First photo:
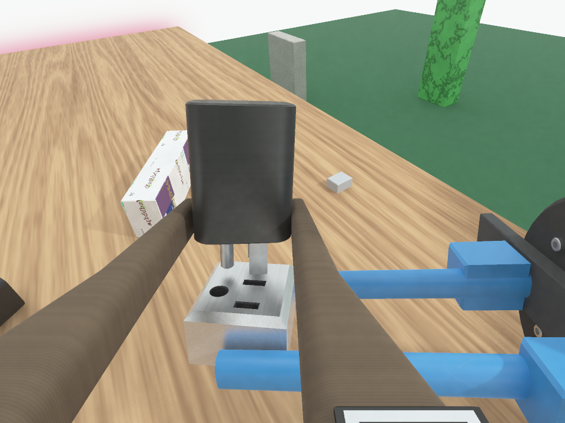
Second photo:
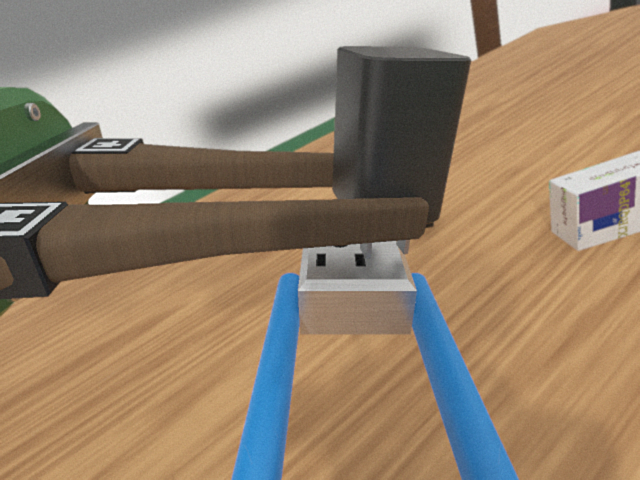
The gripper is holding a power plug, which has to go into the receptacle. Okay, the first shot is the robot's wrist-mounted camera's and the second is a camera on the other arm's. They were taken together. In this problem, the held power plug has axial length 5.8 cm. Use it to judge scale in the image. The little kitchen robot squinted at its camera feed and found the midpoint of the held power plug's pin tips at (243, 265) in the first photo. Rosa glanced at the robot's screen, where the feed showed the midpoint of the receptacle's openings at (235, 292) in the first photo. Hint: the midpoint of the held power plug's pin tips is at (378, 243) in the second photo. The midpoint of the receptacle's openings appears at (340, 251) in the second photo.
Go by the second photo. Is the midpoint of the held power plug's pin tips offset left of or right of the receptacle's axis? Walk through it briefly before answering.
Leading end at (378, 243), receptacle at (340, 251)
Gap along the axis ≈ 2.9 mm
Pushed straight in, it lands at (377, 251)
Its miss has a component of 37.2 px right
Scale that way ≈ 2.96 px/mm
Offset = 37.2 / 2.96 = 12.6 mm
Answer: right

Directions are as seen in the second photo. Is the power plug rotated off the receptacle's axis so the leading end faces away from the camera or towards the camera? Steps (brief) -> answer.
Leading end at (378, 243)
50 mm back along its center line: (395, 84)
If it were straight, that would be at (389, 83)
The difference has a component of 0.7 px towards the camera
At about 0.53 px/mm, that's 0.7 / 0.53 = 1.3 mm
Its tail end leans asin(1.3 / 50) = 1° that way, so its leading end points away from the camera
Answer: away

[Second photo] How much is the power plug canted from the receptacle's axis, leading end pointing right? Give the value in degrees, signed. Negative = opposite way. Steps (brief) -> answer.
Leading end at (378, 243)
50 mm back along its center line: (395, 84)
If it were straight, that would be at (389, 83)
The difference has a component of 5.8 px right
At about 3.75 px/mm, that's 5.8 / 3.75 = 1.5 mm
Its tail end leans asin(1.5 / 50) = 2° that way, so its leading end points left
Answer: -2

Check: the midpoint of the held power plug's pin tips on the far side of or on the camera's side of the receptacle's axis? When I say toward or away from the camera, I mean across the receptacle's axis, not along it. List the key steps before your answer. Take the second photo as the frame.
The second photo: leading end at (378, 243), receptacle at (340, 251)
The first photo: leading end at (243, 265), receptacle at (235, 292)
Let g be the gap along the axis, d the offset away from the second photo's camera, and s the offset to the right in the second photo
s ≈ 12.6 mm
In the second photo it looks 2.8 mm out along the axis: 0.86 g + 0.52 d - 0.03 s = 2.8
In the first photo it looks 3.3 mm across the axis (right is positive): -0.93 d + 0.37 s = 3.3
Solving: g = 2.8 mm, d = 1.5 mm
Answer: far side

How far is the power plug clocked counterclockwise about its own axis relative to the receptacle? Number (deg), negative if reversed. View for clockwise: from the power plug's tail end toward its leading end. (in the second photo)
+14

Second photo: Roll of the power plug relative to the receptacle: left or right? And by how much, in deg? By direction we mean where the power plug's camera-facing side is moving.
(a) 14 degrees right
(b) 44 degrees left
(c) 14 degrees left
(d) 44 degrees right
a
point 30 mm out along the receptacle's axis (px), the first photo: (230, 210)
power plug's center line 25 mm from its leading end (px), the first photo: (242, 201)
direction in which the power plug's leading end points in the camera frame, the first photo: [-0.03, 0.94, 0.33]
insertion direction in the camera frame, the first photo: [0.00, 0.93, 0.36]
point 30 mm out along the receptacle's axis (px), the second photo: (341, 166)
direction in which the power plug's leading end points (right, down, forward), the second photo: [-0.03, 0.86, 0.52]
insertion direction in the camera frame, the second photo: [0.00, 0.87, 0.49]
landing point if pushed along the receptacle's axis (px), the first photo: (243, 272)
